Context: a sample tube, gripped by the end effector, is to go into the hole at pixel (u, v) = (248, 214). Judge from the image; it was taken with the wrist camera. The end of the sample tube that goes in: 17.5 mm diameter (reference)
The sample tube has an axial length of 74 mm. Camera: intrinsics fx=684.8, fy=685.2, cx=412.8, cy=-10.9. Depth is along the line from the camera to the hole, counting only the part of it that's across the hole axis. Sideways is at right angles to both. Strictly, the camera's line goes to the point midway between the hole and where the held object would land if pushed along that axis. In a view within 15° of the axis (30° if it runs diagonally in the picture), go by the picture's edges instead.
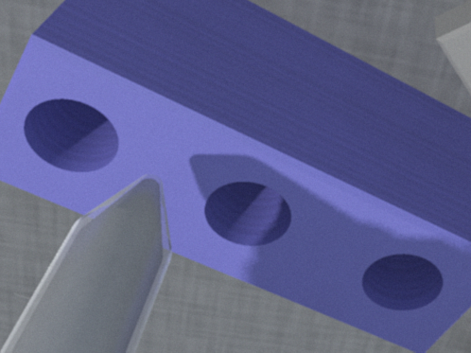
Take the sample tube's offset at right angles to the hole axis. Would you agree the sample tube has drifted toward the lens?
Yes
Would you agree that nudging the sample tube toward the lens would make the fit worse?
Yes
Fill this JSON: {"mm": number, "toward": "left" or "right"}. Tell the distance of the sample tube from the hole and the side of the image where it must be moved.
{"mm": 21, "toward": "right"}
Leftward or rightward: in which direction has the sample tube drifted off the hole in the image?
Leftward
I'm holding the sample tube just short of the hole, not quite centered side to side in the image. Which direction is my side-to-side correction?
Rightward.
